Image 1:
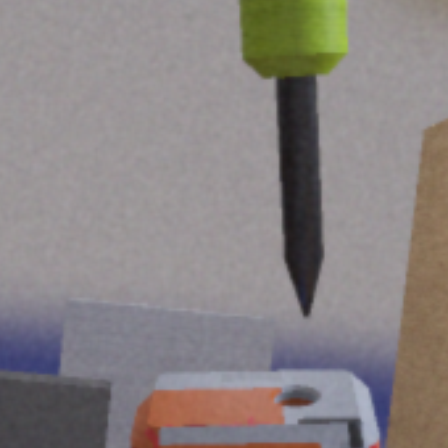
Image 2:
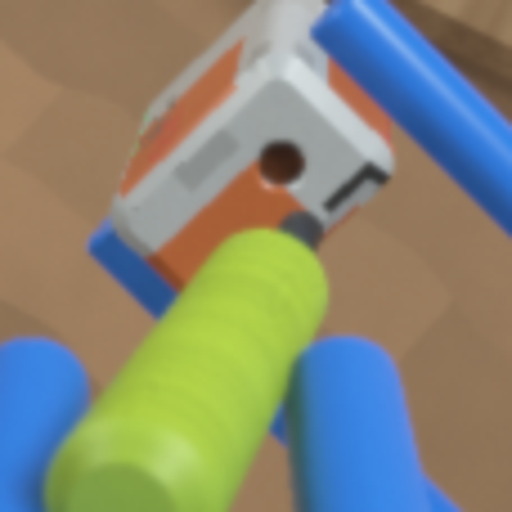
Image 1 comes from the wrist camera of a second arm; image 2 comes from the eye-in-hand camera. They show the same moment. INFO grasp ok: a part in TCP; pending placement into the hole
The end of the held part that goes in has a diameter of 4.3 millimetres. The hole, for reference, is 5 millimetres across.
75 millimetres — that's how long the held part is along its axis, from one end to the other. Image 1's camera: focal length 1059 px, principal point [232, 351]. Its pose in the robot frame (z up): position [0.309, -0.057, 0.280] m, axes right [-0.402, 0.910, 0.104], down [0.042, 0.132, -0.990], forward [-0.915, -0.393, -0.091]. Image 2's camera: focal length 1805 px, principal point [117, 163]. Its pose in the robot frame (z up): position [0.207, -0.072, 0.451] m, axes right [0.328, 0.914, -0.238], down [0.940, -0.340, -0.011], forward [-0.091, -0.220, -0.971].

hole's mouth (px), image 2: [281, 165]
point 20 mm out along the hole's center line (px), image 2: [273, 228]
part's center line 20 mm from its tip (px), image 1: [298, 127]
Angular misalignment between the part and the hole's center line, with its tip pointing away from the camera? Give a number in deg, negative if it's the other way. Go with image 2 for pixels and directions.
4
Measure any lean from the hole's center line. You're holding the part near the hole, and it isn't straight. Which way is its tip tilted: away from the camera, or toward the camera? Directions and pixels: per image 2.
away
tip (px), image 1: [306, 316]
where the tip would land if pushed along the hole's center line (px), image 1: [306, 409]
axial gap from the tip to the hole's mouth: 11.0 mm
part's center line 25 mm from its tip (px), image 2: [268, 284]
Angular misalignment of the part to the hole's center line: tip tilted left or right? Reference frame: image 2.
right
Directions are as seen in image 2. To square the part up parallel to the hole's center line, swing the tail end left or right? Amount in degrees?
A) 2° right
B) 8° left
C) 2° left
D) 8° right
D
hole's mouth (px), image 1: [295, 395]
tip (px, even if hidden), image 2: [311, 216]
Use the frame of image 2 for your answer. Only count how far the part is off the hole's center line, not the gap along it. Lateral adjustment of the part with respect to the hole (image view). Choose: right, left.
Left
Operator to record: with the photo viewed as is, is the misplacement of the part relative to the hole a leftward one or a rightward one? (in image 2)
Rightward
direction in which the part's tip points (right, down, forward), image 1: [0.06, 0.97, 0.24]
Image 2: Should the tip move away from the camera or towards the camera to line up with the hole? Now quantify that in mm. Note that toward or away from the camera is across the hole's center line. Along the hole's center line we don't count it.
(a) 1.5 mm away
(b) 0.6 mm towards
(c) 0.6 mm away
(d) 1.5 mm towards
d
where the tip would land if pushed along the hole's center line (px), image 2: [313, 182]
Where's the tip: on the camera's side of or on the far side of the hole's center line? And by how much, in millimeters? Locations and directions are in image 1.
3.6 mm to the camera's side
